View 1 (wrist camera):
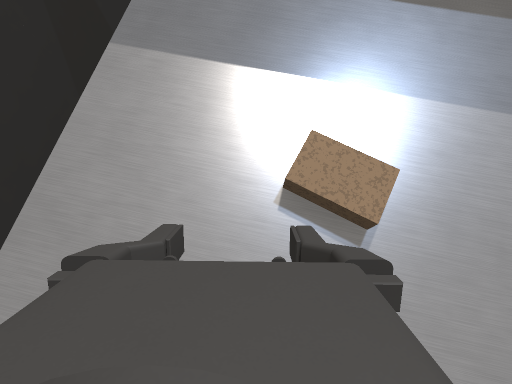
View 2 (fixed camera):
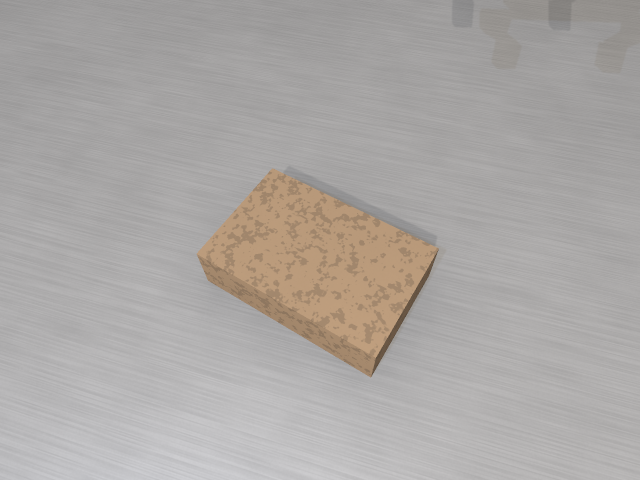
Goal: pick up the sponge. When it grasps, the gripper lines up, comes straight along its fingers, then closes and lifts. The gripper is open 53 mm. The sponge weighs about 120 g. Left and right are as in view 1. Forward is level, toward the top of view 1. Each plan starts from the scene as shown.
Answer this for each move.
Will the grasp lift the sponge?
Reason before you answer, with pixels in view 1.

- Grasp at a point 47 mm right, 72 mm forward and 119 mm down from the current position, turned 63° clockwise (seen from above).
Open fingertips: (281, 164) and (306, 209)
Their height above the table: 11 mm
Way in: clear.
The fingers overlap it by 17 mm from their tips.
They meet a corner or a slope.
That's too steep for friction to hold.
Answer: No

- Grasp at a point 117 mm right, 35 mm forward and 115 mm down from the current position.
Open fingertips: (341, 221) and (398, 221)
Their height above the table: 14 mm
Way in: clear.
The fingers overlap it by 12 mm from their tips.
They only catch its edge, so the first finger pushes it aside.
Answer: No
